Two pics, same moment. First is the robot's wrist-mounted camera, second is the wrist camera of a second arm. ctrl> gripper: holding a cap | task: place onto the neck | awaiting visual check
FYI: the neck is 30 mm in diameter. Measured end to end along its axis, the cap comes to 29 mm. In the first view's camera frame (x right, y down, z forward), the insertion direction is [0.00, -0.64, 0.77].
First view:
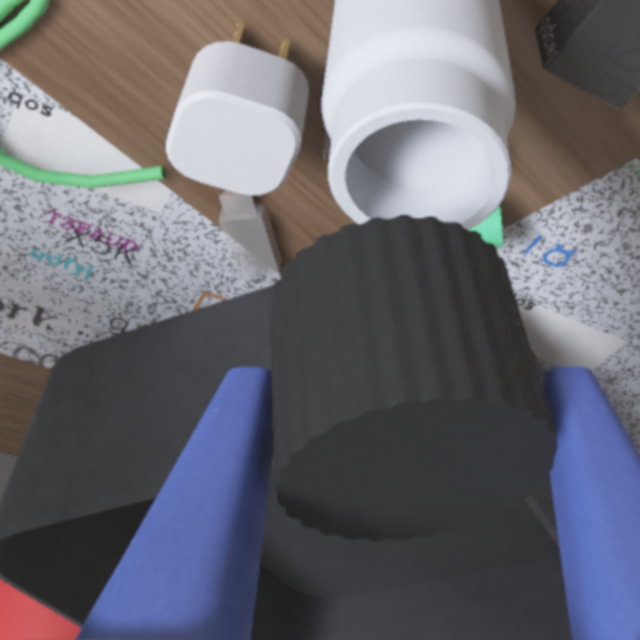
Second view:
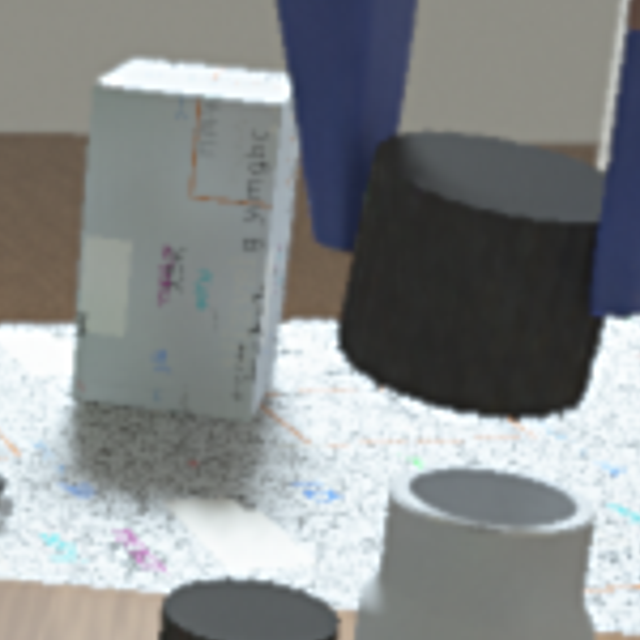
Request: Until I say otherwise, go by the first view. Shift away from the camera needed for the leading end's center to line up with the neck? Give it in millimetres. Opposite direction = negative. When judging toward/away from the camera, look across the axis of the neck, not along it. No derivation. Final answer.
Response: -6

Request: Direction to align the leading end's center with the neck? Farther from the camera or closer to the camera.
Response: closer

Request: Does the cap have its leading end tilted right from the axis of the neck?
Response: no

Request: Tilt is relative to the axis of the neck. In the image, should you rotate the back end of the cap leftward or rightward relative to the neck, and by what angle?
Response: Leftward, 8°

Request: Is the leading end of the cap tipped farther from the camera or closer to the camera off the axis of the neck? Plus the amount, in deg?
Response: 3° closer

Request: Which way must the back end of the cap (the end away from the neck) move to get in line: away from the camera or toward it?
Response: Toward it

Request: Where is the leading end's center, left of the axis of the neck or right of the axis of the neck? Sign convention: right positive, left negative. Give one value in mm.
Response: -5
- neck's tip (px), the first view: [419, 179]
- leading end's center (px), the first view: [390, 298]
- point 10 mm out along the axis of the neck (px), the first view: [420, 221]
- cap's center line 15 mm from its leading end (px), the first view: [404, 383]
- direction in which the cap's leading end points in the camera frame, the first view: [-0.14, -0.67, 0.73]
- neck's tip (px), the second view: [492, 496]
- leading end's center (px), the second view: [459, 364]
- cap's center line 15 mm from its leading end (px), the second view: [483, 266]
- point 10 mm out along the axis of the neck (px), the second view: [501, 430]
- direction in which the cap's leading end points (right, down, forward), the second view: [-0.15, 0.90, 0.41]
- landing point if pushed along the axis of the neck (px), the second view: [442, 496]
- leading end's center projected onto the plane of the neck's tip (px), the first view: [392, 208]

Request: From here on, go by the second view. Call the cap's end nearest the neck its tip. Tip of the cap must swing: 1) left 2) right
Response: 2
